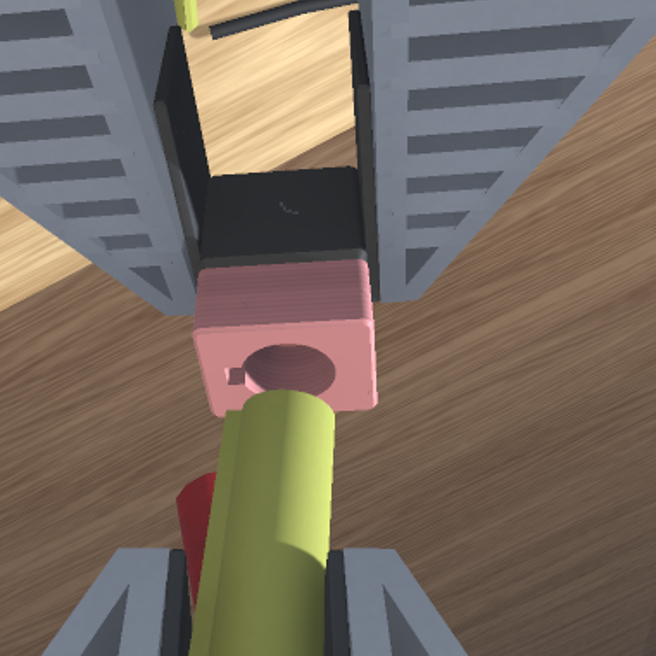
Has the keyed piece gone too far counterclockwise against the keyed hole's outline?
Yes
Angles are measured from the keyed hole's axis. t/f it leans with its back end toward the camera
false
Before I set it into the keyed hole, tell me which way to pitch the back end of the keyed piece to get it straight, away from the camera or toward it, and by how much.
Toward the camera by 3.4°
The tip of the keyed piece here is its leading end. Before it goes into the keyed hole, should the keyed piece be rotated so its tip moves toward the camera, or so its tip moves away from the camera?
It should be rotated so its tip moves away from the camera.
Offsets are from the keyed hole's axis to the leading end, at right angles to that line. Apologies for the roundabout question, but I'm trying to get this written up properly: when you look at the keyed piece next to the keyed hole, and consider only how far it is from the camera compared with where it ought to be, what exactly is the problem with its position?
It's too far from the camera
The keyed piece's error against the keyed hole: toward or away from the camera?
Away
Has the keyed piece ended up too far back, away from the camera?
Yes
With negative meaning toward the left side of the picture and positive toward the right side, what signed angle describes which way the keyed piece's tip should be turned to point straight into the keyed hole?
-5.0°
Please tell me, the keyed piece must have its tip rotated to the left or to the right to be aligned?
To the left.
